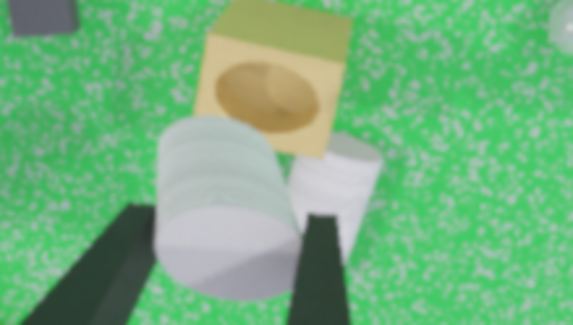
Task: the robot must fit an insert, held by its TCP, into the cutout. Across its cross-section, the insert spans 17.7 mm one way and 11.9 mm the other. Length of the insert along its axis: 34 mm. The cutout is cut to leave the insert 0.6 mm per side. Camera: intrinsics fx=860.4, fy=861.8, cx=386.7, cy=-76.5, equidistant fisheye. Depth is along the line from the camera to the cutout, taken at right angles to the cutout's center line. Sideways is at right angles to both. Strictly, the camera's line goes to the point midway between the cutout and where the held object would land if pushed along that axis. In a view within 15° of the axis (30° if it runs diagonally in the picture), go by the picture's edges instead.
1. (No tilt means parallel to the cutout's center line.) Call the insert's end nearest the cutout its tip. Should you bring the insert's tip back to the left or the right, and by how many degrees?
The right, 11°

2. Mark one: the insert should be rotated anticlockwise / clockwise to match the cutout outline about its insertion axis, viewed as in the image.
anticlockwise

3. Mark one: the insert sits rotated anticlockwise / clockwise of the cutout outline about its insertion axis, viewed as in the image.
clockwise

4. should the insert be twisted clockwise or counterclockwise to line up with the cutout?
counterclockwise

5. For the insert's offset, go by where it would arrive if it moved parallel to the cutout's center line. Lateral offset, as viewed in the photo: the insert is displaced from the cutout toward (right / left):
Left

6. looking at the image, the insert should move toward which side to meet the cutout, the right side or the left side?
the right side

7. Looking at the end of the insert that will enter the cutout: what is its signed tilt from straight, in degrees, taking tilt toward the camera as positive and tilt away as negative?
-9°

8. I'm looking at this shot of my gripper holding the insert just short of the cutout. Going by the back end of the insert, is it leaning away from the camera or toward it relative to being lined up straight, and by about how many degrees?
Toward the camera, 9°

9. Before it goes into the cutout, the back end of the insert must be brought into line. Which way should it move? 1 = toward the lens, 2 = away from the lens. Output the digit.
2

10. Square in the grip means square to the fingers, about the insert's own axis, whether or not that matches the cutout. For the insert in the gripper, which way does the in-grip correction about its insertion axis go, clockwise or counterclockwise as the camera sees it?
counterclockwise

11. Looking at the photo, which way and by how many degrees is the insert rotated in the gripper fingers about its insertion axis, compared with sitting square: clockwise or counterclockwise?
clockwise, 15°
